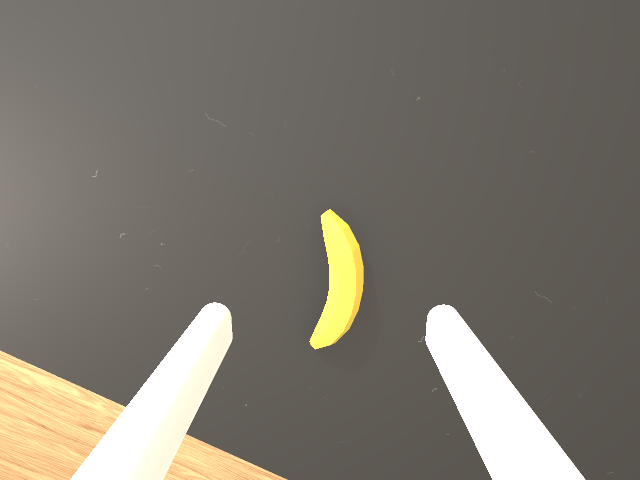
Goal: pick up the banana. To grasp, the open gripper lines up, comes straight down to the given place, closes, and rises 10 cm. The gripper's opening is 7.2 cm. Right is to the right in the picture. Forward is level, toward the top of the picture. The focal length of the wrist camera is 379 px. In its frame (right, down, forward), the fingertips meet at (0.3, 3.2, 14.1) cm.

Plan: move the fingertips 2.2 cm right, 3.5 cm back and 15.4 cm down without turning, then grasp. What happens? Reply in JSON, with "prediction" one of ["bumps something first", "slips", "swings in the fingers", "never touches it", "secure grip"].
{"prediction": "secure grip"}

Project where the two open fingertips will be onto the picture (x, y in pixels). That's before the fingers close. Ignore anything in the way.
(310, 276) and (402, 277)
